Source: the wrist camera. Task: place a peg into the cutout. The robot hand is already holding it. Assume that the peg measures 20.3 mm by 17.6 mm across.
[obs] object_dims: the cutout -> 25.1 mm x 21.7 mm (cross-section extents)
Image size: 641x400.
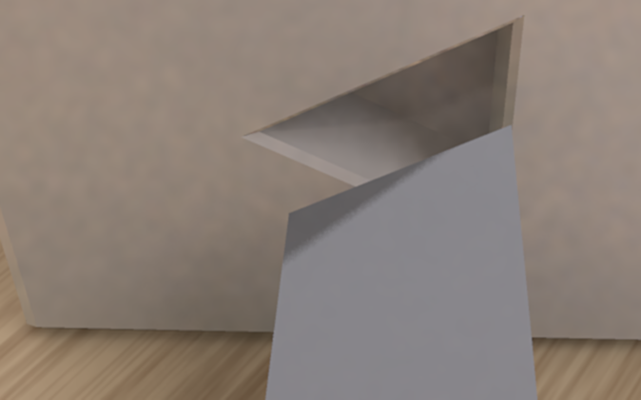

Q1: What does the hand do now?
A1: It's lined up and straight, so slide it straight in.

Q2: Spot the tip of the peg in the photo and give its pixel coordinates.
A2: [430, 216]

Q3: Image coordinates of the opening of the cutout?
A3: [420, 140]

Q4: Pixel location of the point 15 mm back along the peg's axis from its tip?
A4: [432, 364]

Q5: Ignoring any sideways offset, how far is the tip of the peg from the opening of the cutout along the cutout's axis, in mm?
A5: 9.1 mm

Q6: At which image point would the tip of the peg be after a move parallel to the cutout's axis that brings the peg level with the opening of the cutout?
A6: [429, 142]

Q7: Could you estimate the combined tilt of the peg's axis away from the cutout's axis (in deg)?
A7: 0 deg
